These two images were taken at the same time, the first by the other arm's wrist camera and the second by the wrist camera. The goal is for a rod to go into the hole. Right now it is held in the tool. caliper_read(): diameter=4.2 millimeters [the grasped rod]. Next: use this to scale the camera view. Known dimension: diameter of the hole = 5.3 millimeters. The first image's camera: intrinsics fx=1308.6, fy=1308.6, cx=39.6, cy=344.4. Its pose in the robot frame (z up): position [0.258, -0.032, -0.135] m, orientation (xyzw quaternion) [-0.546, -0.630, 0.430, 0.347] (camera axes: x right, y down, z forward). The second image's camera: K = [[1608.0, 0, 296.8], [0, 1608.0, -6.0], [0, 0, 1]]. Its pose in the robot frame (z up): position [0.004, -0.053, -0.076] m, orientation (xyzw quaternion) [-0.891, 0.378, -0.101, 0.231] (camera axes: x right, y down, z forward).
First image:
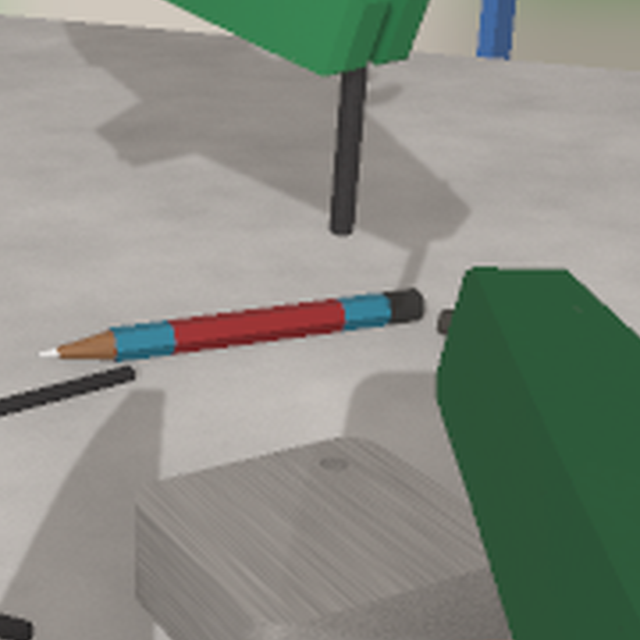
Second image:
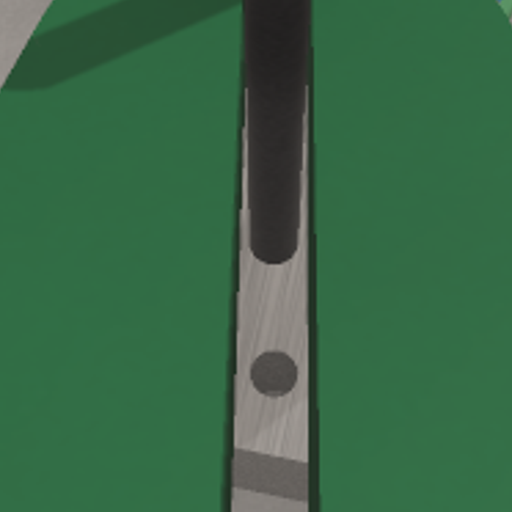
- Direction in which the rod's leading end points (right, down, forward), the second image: [-0.02, 0.52, 0.85]
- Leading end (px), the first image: (341, 233)
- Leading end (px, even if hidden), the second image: (273, 244)
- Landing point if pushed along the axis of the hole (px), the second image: (276, 386)
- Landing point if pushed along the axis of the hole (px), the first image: (327, 461)
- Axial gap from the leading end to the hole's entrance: 44.4 mm
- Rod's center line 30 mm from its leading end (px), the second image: (276, 76)
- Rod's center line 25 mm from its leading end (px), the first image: (353, 89)
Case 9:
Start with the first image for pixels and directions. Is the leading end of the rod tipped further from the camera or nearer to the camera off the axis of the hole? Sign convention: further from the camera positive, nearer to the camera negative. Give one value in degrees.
2
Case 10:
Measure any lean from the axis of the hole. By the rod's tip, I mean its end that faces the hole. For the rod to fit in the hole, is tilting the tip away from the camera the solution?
No
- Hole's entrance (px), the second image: (274, 373)
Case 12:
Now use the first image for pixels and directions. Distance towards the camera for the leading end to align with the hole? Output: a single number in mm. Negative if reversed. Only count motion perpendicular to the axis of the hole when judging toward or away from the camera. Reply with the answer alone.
0.8
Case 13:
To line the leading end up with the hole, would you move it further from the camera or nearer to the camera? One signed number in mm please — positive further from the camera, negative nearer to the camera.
-0.8
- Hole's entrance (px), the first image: (334, 463)
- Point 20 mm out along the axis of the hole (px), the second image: (272, 316)
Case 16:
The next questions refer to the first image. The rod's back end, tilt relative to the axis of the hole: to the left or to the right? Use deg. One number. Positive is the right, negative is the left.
1
